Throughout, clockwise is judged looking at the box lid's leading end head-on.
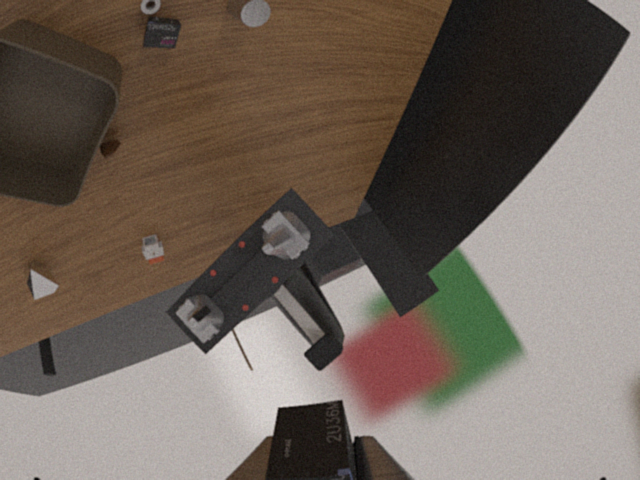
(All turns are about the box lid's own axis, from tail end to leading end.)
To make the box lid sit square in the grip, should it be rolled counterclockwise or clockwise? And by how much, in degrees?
Counterclockwise, 11°
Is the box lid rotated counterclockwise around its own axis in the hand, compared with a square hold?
No
